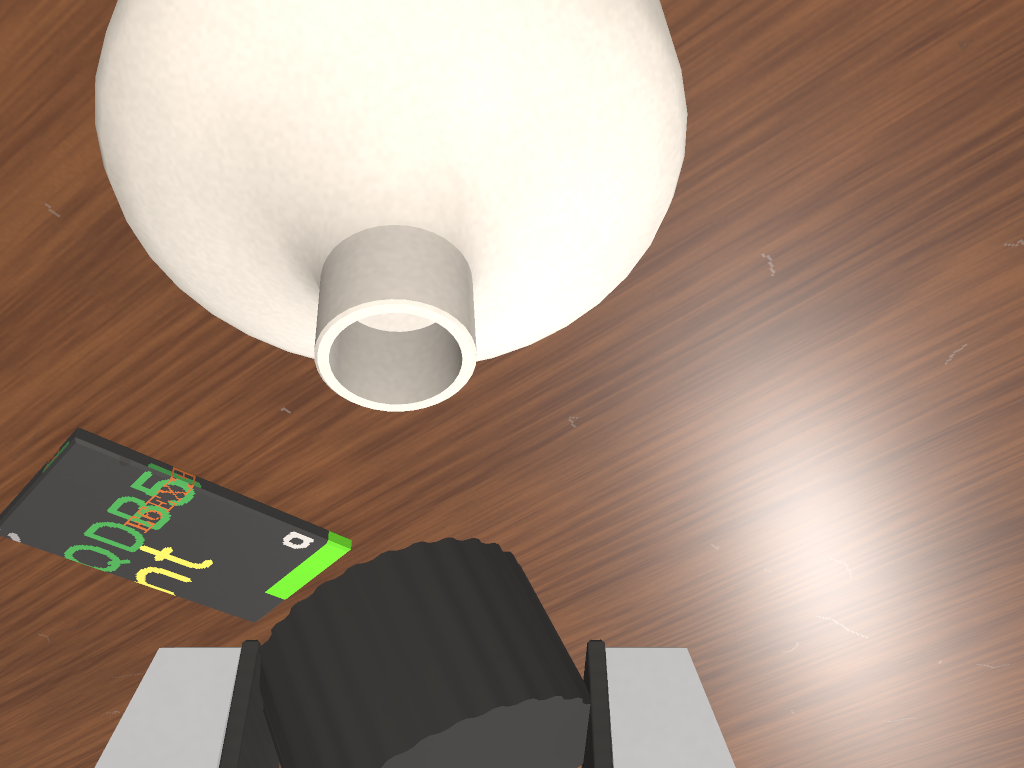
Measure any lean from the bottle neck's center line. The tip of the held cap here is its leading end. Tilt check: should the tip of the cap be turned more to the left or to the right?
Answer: right
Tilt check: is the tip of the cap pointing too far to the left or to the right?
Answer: left
